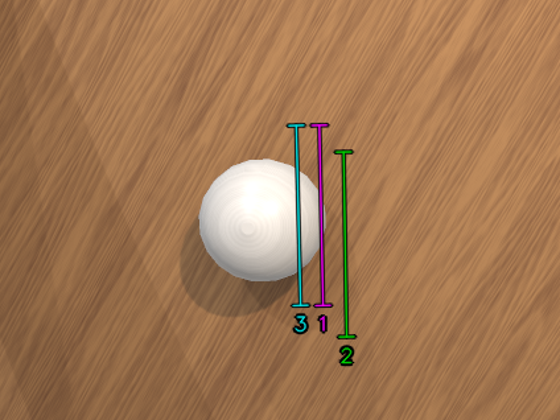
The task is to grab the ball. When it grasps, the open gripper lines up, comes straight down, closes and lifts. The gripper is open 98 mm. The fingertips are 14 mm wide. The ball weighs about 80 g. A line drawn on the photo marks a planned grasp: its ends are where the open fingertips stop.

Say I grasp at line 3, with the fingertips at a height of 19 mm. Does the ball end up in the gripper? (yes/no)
yes
